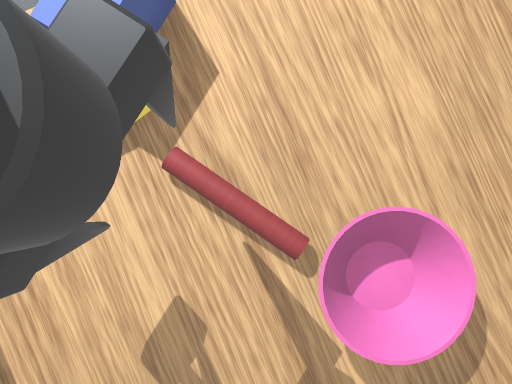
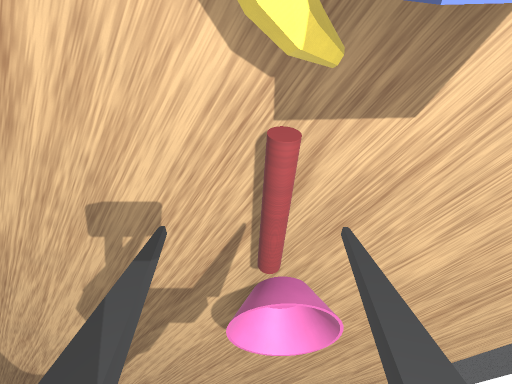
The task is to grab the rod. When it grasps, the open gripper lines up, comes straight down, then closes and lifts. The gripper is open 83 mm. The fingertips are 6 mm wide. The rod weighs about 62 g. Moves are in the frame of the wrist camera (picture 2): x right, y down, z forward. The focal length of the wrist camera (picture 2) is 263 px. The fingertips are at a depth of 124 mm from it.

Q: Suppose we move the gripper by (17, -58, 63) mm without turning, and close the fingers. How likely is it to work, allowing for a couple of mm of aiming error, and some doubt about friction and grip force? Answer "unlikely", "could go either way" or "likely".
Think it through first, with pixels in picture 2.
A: Open fingertips: (220, 134) and (336, 135)
Their height above the table: 9 mm
Way in: clear.
The fingers overlap it by 15 mm from their tips.
Width at the pads: 23 mm
Once gripped, the pads press on it head-on.
Weight: about 62 g
Center of mass: (275, 212), 73 mm horizontally from the middle of where it's gripped
The pads can hold that.
Answer: likely

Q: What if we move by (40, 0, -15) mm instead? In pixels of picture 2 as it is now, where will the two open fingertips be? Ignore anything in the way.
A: (251, 234) and (450, 235)

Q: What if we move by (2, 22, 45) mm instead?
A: (193, 254) and (322, 254)
